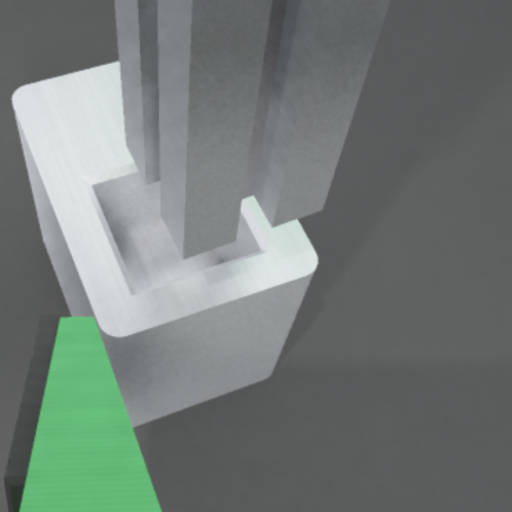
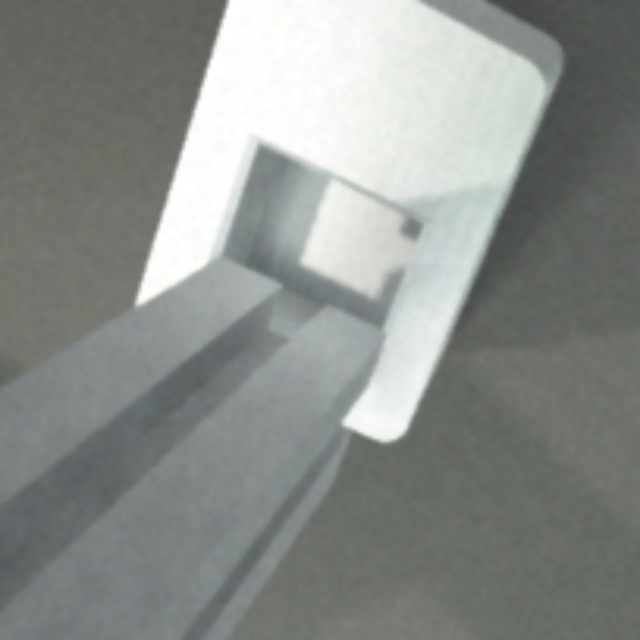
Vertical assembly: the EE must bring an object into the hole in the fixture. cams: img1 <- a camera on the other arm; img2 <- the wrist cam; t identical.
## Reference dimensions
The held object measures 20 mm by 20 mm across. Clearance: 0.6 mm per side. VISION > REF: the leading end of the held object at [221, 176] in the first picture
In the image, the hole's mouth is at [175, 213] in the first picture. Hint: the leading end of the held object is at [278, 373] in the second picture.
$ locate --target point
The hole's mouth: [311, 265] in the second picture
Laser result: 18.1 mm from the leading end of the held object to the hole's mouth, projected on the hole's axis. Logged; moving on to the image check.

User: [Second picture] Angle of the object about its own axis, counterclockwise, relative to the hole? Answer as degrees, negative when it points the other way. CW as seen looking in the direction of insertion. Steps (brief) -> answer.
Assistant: Across its leading end, its midline runs from [194, 336] to [360, 409]
Matched to the hole, that would run from [194, 334] to [359, 410]
So it's rolled about 1° counterclockwise
Answer: 1
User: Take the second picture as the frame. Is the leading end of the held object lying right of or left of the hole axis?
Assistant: Left
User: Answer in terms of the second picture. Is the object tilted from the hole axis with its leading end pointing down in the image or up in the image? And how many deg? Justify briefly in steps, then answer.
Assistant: Leading end at [278, 373]
50 mm back along its center line: [126, 524]
If it were straight, that would be at [140, 538]
The difference has a component of 14.2 px up in the image
At about 11.23 px/mm, that's 14.2 / 11.23 = 1.3 mm
Its rear end leans asin(1.3 / 50) = 1° that way, so its leading end points down in the image
Answer: 1° down
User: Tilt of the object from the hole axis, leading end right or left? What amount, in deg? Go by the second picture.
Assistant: 1° right
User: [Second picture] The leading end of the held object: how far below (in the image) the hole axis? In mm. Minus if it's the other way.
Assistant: 8.5
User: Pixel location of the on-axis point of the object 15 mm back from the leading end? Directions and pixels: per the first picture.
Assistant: [230, 96]
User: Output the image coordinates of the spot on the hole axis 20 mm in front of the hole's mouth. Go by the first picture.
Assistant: [181, 128]
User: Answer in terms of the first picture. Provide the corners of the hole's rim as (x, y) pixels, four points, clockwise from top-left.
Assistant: [90, 180], [210, 146], [262, 246], [135, 287]
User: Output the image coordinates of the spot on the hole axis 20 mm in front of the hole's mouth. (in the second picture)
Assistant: [273, 303]
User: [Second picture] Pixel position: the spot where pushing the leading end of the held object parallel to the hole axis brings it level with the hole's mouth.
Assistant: [311, 333]
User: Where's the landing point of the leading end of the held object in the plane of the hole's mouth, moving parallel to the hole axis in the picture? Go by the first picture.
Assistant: [210, 248]
